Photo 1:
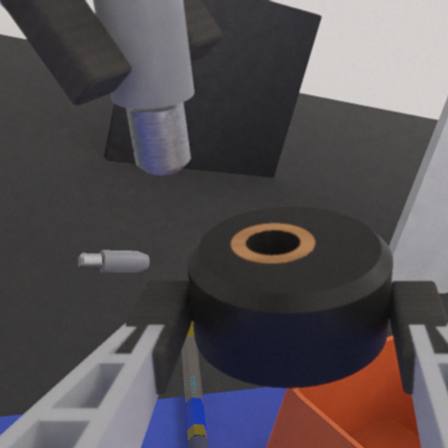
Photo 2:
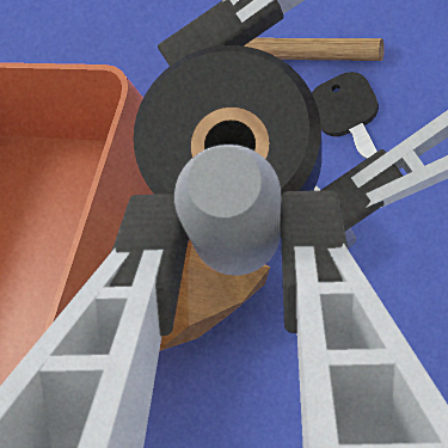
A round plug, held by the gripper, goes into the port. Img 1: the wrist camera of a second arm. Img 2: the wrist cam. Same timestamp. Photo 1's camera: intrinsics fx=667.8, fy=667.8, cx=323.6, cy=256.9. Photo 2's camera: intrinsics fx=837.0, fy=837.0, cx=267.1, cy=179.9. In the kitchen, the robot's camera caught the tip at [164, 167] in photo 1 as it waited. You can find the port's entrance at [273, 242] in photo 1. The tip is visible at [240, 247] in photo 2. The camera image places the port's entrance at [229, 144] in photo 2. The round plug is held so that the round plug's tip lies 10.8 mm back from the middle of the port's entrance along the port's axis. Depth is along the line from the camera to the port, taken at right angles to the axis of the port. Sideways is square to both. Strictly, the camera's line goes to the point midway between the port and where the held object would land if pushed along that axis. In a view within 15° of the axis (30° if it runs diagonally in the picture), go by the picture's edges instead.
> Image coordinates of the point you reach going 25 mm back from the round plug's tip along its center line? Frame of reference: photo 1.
[143, 31]
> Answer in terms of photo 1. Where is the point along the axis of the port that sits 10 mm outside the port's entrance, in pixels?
[271, 192]
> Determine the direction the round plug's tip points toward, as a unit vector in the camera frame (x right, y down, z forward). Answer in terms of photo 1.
[0.01, 0.84, 0.54]
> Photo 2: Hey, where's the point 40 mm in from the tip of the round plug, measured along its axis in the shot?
[226, 189]
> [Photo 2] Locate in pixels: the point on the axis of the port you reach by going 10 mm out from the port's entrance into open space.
[223, 128]
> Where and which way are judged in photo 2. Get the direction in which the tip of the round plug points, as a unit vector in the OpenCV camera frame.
[0.01, 0.27, 0.96]
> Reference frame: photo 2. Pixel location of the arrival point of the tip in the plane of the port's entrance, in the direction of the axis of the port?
[246, 258]
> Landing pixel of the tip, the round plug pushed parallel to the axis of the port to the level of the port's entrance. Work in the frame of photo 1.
[170, 218]
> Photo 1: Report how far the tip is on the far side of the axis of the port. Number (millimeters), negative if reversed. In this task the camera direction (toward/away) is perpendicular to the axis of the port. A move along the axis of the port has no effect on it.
12.6
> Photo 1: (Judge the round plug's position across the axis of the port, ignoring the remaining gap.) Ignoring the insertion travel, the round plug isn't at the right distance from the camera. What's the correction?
Bring it closer to the camera.
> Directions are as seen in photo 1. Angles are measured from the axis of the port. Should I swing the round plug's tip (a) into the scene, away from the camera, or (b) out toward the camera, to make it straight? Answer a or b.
b
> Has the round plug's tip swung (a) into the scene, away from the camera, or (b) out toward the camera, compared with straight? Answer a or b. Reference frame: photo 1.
a
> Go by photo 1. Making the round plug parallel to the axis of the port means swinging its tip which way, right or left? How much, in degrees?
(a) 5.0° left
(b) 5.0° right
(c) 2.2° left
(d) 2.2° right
c
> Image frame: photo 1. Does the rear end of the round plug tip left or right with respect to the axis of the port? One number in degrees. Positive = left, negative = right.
2.2
